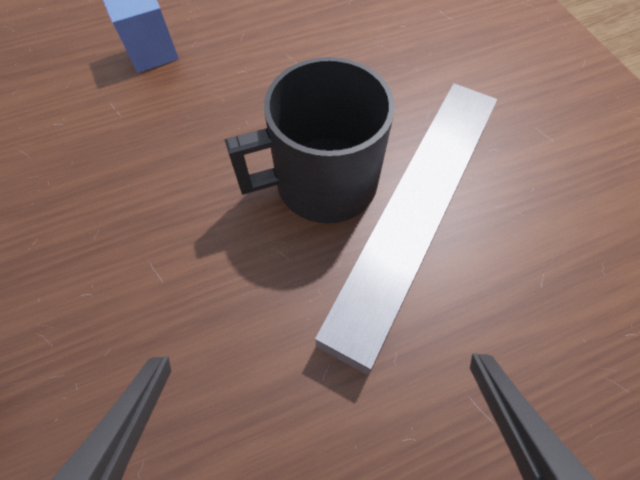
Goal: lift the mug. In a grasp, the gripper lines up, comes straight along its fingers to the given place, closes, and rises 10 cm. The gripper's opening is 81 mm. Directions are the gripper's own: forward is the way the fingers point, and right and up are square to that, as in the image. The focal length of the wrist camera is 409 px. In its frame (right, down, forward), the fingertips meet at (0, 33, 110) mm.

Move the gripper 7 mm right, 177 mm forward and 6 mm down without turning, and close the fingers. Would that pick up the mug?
No

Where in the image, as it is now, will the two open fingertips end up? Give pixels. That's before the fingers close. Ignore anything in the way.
(269, 190) and (389, 189)

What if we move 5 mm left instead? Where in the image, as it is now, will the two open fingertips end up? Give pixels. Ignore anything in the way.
(152, 363) and (452, 360)

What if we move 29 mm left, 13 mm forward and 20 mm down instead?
(103, 386) and (357, 383)

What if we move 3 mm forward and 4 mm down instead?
(176, 368) and (465, 365)

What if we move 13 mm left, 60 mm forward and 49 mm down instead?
(202, 358) and (380, 357)

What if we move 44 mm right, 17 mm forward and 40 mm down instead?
(330, 418) and (563, 415)

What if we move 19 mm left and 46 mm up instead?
(53, 199) and (415, 196)

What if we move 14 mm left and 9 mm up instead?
(110, 336) and (420, 333)
